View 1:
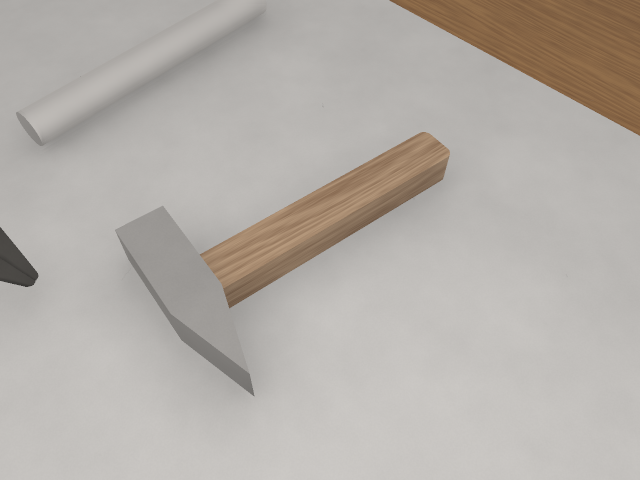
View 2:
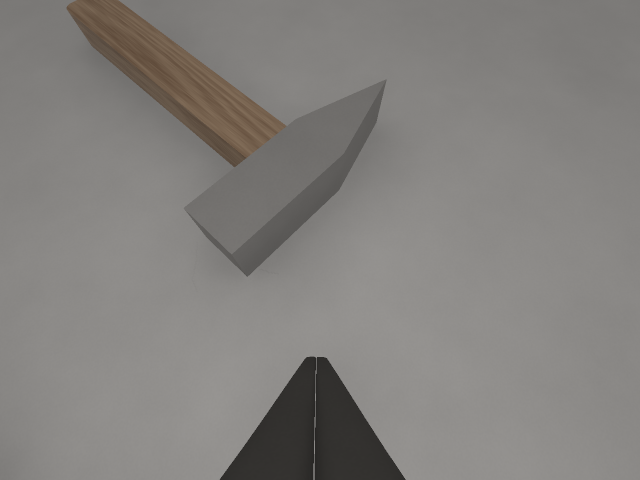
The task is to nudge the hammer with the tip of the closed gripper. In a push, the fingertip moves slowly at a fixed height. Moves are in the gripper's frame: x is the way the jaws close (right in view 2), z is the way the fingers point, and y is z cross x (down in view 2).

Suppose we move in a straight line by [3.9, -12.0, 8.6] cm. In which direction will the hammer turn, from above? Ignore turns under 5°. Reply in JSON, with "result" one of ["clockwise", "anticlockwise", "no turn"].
{"result": "no turn"}
